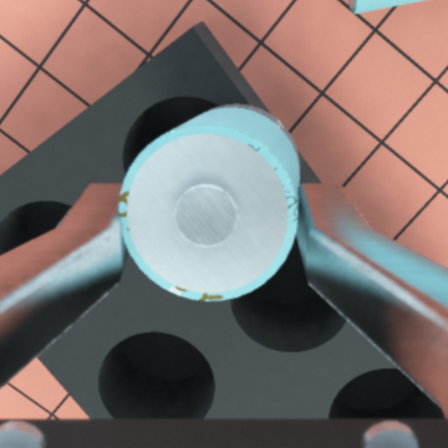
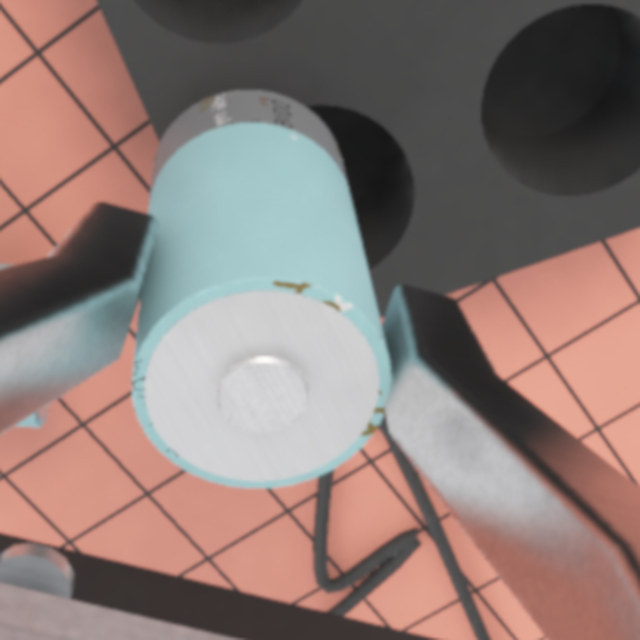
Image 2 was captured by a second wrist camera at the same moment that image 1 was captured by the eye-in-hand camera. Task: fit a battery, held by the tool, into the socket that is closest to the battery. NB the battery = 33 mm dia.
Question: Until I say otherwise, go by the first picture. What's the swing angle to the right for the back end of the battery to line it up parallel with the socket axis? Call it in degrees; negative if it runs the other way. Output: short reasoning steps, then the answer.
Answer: Leading end at (236, 167)
50 mm back along its center line: (213, 203)
If it were straight, that would be at (228, 225)
The difference has a component of 14.5 px to the left
At about 5.07 px/mm, that's 14.5 / 5.07 = 2.9 mm
Its back end leans asin(2.9 / 50) = 3° that way, so its leading end points to the right
Answer: 3
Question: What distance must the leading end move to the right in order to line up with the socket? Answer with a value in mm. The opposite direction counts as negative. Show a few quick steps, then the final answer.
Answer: Leading end at (236, 167), socket at (186, 160)
Gap along the axis ≈ 2.7 mm
Pushed straight in, it lands at (237, 165)
Its miss has a component of 50.4 px to the right
Scale that way ≈ 3.77 px/mm
Offset = 50.4 / 3.77 = 13.4 mm
Answer: -13.4
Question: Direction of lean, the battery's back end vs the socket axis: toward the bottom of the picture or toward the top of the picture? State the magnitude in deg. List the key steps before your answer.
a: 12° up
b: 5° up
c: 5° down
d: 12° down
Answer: Leading end at (236, 167)
50 mm back along its center line: (213, 203)
If it were straight, that would be at (228, 225)
The difference has a component of 21.5 px toward the top of the picture
At about 4.86 px/mm, that's 21.5 / 4.86 = 4.4 mm
Its back end leans asin(4.4 / 50) = 5° that way, so its leading end points toward the bottom of the picture
Answer: b
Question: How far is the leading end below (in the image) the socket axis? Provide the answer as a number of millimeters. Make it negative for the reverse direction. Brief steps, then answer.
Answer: Leading end at (236, 167), socket at (186, 160)
Gap along the axis ≈ 2.7 mm
Pushed straight in, it lands at (237, 165)
Its miss has a component of 4.0 px toward the bottom of the picture
Scale that way ≈ 3.68 px/mm
Offset = 4.0 / 3.68 = 1.1 mm
Answer: 1.1
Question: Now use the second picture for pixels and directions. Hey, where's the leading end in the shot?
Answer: (247, 178)
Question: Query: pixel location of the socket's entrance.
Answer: (318, 198)
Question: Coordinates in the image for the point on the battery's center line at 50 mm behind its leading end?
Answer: (259, 341)
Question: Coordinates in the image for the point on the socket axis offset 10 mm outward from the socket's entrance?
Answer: (322, 219)
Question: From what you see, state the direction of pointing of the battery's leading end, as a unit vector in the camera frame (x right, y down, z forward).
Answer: [-0.06, -0.51, 0.86]
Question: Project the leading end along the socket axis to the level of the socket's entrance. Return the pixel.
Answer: (247, 173)
